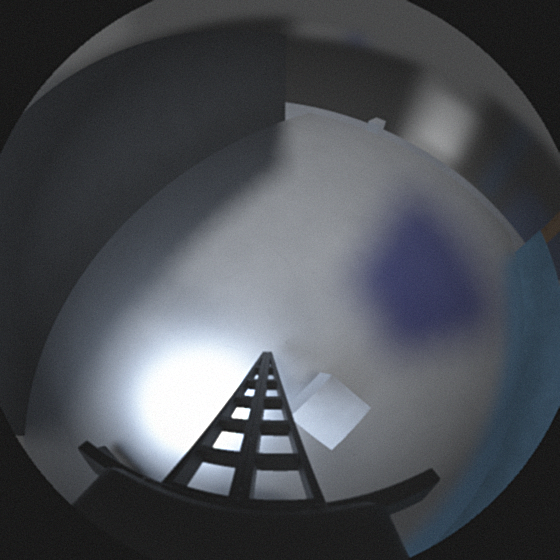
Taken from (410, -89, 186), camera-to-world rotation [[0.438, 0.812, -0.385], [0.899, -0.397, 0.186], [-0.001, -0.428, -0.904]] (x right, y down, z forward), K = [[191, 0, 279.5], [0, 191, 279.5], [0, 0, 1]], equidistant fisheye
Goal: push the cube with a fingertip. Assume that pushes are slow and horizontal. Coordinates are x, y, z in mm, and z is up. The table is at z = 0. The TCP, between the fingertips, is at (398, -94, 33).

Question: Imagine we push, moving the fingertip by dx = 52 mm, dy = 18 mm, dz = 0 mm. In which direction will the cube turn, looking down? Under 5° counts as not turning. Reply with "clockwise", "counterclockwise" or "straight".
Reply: straight

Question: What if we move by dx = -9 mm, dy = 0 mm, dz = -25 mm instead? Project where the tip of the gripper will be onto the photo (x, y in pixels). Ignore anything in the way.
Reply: (264, 347)

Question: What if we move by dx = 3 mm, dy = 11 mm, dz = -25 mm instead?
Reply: (281, 354)

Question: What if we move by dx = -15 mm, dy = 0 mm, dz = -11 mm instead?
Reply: (260, 339)

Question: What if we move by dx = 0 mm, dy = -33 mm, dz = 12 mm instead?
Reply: (225, 371)
